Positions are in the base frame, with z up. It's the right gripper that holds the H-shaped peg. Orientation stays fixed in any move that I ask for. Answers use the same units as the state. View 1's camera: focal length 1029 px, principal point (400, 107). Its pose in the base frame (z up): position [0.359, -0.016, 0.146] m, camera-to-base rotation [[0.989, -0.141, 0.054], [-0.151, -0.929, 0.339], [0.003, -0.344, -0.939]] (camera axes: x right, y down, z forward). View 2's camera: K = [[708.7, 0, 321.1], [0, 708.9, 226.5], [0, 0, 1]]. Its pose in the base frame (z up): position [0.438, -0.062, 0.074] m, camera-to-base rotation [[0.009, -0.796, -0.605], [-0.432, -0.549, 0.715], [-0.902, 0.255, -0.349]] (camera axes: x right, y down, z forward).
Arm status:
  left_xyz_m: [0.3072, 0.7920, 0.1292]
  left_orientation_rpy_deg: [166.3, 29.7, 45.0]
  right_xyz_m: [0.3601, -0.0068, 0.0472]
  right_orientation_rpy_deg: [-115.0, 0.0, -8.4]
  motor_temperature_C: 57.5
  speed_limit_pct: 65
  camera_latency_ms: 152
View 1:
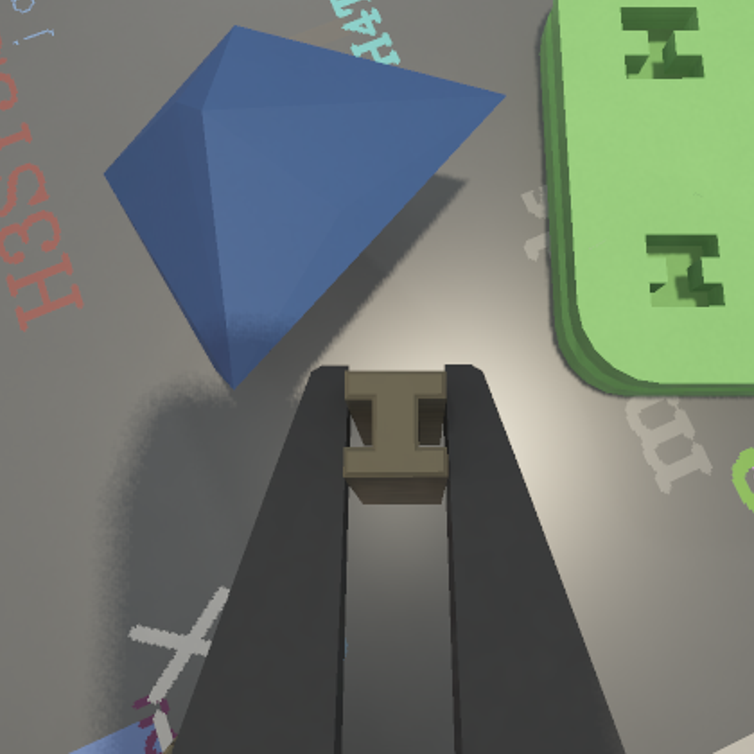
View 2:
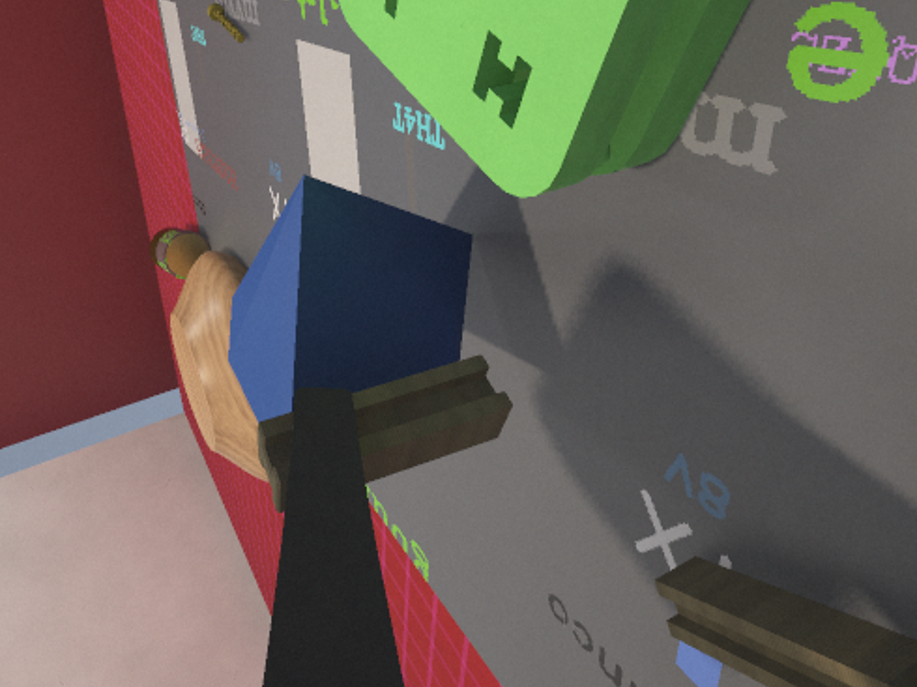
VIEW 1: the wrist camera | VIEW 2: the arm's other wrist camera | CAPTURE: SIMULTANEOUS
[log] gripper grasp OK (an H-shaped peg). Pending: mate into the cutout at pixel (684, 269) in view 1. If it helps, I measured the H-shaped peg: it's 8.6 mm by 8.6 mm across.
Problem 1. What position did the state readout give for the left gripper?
[0.3072, 0.7920, 0.1292]
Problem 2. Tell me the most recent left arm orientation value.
[166.3, 29.7, 45.0]
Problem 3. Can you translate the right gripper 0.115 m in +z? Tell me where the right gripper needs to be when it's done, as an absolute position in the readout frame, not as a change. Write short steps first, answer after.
Now at [0.3601, -0.0068, 0.0472]
Move by [0.0000, 0.0000, 0.1150]
x: 0.3601 + 0.0000 = 0.3601
y: -0.0068 + 0.0000 = -0.0068
z: 0.0472 + 0.1150 = 0.1622
=> [0.3601, -0.0068, 0.1622]
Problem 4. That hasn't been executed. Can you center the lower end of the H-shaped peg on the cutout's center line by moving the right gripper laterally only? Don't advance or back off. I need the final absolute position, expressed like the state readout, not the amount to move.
[0.3990, 0.0109, 0.0472]
